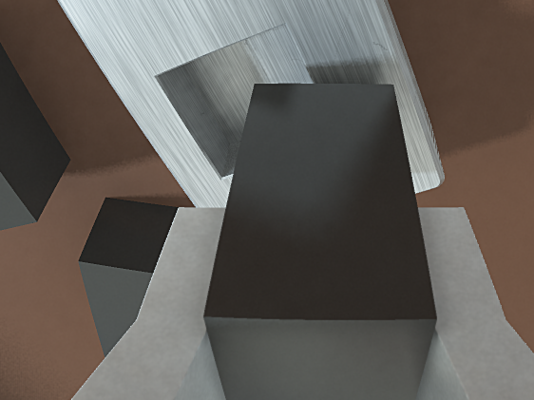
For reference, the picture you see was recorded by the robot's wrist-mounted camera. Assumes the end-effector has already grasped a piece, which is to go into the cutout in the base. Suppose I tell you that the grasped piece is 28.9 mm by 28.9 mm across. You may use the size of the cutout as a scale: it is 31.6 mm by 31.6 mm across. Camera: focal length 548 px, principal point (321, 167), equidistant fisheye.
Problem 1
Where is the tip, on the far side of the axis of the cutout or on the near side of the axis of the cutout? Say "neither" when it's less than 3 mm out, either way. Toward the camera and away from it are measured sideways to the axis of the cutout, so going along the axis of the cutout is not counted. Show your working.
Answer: Tip at (323, 141), cutout at (249, 109)
Gap along the axis ≈ 5.9 mm
Pushed straight in, it lands at (323, 126)
Its miss has a component of 8.7 px to the far side
Scale that way ≈ 3.66 px/mm
Offset = 8.7 / 3.66 = 2.4 mm
Answer: neither

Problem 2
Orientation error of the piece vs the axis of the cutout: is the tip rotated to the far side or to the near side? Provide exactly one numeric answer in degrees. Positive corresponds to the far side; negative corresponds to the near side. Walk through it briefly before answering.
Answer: If it were straight, the piece would be seen about 36° from end-on
It's seen about 34° from end-on
Its back end leans 36 - 34 = 2° to the near side, so its tip points to the far side
Answer: 2

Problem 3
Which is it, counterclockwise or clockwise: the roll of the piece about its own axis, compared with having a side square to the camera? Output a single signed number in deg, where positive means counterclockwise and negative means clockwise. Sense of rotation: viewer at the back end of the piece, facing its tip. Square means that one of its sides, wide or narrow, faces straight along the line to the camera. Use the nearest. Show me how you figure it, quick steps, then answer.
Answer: Across its tip, its midline runs from (258, 140) to (388, 141)
Square to the camera, that would run from (258, 140) to (388, 142)
So it's rolled about 1° counterclockwise
Answer: 1

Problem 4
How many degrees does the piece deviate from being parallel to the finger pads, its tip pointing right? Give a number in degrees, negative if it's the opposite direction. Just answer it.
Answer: 1

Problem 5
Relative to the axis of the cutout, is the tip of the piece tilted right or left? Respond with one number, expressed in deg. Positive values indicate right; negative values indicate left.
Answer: 0

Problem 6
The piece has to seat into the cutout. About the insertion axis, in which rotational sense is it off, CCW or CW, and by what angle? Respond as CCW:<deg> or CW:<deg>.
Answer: CW:22

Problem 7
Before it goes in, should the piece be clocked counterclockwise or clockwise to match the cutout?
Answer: counterclockwise

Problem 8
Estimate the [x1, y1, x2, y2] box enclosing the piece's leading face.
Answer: [254, 83, 393, 191]

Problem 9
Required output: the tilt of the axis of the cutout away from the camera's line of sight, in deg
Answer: 33°

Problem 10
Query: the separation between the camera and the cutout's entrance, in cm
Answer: 12.4 cm

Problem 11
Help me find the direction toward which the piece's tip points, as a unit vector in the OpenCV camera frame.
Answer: [0.01, -0.60, 0.80]

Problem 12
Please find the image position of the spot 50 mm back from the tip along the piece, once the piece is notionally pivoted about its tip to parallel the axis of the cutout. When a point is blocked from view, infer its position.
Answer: (321, 331)
